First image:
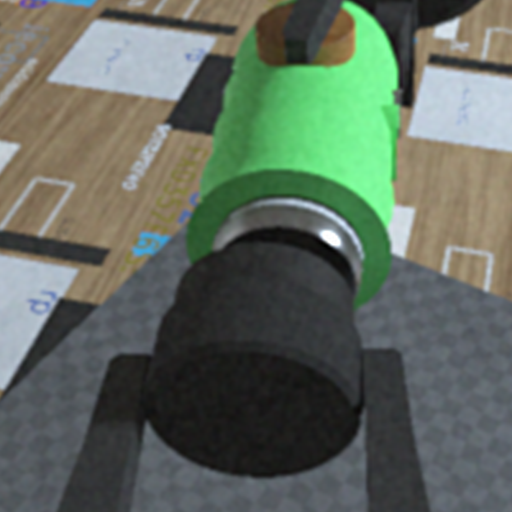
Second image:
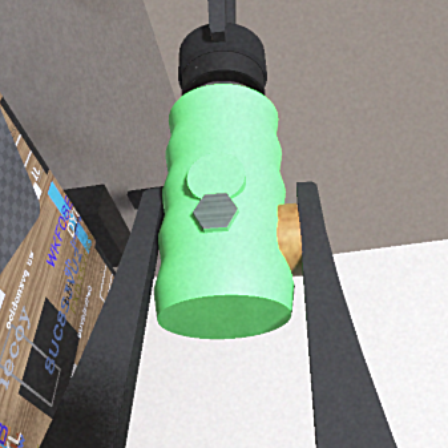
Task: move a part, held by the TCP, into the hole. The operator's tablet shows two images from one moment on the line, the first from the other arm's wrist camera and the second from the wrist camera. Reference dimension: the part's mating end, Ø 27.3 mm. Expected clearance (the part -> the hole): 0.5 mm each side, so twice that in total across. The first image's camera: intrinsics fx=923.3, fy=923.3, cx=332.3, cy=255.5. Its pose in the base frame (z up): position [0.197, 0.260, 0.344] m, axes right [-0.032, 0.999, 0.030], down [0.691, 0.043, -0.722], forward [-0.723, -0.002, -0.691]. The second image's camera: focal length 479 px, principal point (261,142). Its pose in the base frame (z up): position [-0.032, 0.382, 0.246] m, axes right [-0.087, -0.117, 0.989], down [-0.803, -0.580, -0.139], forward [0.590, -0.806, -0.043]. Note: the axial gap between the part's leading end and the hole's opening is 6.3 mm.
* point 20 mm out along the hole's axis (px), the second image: (225,141)
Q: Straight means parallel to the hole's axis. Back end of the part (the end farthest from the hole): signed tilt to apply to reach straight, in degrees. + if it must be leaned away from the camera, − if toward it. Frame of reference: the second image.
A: 2°
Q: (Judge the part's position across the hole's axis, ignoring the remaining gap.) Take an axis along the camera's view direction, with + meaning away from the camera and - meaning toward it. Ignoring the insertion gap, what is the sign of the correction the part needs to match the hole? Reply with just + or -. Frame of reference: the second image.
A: +
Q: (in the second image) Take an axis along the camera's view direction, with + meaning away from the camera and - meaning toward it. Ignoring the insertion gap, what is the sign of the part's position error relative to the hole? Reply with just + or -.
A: -
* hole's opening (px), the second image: (223,98)
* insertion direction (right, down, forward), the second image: [-0.07, -0.80, 0.59]
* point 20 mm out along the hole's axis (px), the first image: (274,231)
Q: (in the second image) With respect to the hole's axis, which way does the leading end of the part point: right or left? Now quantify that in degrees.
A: right, 1 degree
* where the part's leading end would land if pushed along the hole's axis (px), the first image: (281,307)
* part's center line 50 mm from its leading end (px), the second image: (224,231)
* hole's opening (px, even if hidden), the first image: (265,307)
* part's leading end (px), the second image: (223,106)
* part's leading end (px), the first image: (284,281)
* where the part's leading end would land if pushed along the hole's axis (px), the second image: (223,93)
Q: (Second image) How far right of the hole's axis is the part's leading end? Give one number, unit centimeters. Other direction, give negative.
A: -0.01
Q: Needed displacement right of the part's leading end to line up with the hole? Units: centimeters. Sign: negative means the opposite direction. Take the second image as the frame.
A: 0.01
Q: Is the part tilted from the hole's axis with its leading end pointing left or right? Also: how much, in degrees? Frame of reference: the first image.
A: left, 2 degrees
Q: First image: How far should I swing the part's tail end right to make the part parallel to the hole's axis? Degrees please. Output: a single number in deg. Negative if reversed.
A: -2
